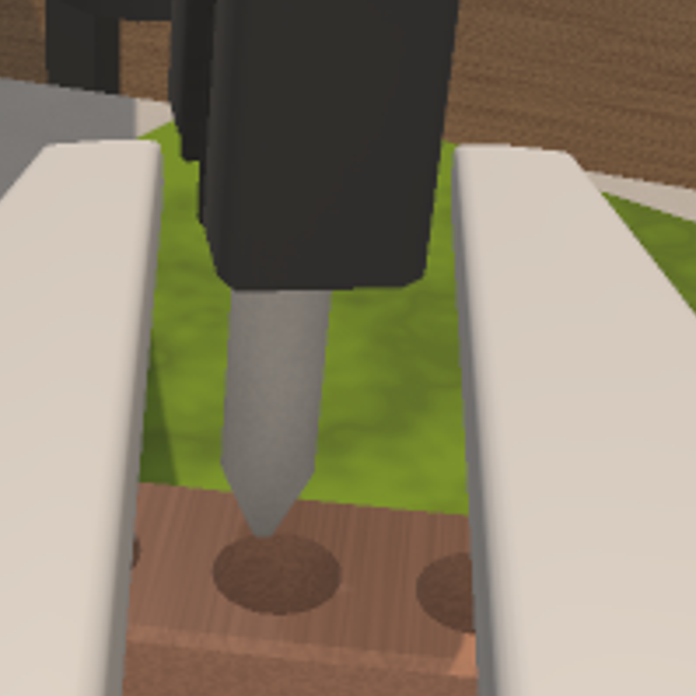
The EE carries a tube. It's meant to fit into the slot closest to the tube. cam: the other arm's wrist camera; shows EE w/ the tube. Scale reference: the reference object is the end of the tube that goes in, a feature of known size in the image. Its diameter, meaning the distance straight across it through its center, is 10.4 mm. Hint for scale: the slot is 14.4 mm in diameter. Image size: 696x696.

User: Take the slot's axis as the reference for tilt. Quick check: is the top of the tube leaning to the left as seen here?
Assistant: No.
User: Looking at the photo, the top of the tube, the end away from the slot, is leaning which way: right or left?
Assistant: right
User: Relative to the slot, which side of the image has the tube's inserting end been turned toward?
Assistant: Left
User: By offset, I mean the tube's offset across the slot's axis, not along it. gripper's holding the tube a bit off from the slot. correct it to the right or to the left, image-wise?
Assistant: to the right
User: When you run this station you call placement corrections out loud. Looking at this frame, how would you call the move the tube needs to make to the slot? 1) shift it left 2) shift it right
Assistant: 2
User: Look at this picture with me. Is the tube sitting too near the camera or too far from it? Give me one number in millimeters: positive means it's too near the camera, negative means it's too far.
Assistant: -6.9 mm
